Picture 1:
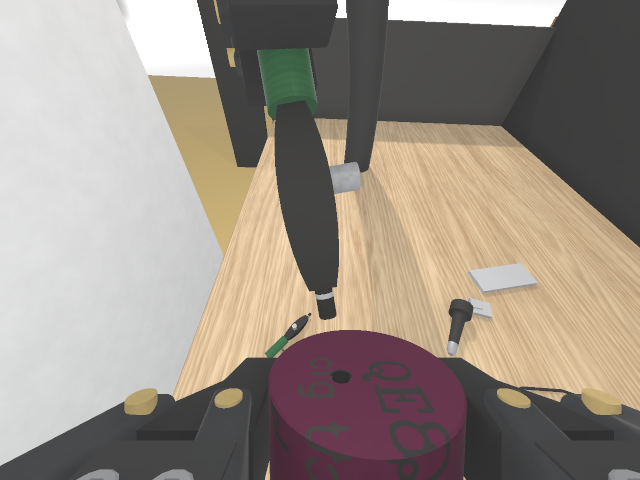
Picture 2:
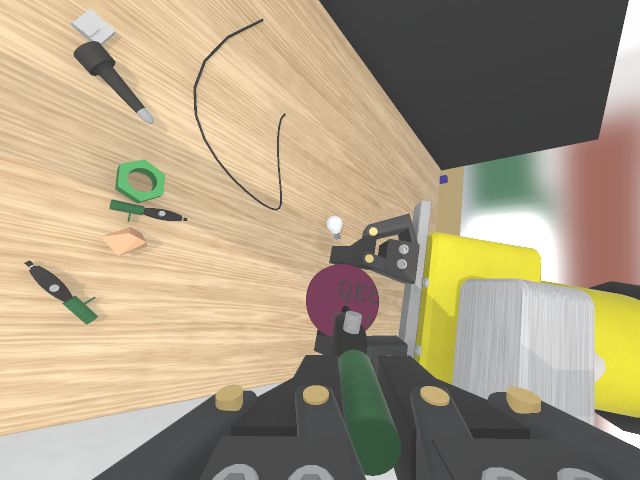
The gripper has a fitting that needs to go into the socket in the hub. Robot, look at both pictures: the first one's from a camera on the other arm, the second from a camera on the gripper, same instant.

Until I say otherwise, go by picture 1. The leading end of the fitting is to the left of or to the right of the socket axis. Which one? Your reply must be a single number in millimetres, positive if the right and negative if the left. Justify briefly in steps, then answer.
Tip at (328, 316), socket at (341, 376)
Gap along the axis ≈ 11.3 mm
Pushed straight in, it lands at (327, 367)
Its miss has a component of 13.1 px to the left
Scale that way ≈ 4.76 px/mm
Offset = 13.1 / 4.76 = 2.8 mm
Final answer: -2.8
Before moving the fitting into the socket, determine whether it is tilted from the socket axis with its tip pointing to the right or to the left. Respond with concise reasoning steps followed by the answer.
Tip at (328, 316)
50 mm back along its center line: (287, 80)
If it were straight, that would be at (328, 70)
The difference has a component of 41.5 px to the left
At about 4.93 px/mm, that's 41.5 / 4.93 = 8.4 mm
Its tail end leans asin(8.4 / 50) = 10° that way, so its tip points to the right
Final answer: right
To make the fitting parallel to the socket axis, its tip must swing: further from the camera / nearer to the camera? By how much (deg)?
2° further
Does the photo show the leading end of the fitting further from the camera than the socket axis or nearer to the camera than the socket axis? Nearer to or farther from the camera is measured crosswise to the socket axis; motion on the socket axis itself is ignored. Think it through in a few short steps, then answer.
Tip at (328, 316), socket at (341, 376)
Gap along the axis ≈ 11.3 mm
Pushed straight in, it lands at (327, 367)
Its miss has a component of 8.6 px further from the camera
Scale that way ≈ 2.92 px/mm
Offset = 8.6 / 2.92 = 2.9 mm
Final answer: further
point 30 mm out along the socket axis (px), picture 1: (342, 229)
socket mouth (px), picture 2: (345, 310)
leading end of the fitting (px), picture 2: (342, 317)
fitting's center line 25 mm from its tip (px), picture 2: (347, 340)
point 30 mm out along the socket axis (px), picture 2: (357, 320)
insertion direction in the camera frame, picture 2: [-0.05, 0.15, 0.99]
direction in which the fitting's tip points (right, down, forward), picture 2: [0.02, -0.01, 1.00]
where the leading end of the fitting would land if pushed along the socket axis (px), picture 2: (339, 314)
